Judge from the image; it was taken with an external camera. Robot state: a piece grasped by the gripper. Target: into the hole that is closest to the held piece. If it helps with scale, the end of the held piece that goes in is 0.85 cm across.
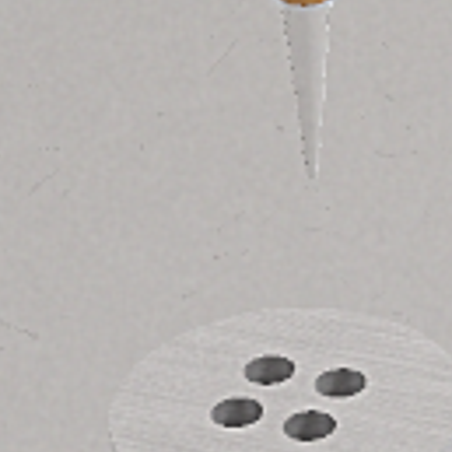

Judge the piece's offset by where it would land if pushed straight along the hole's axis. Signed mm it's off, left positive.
3 mm
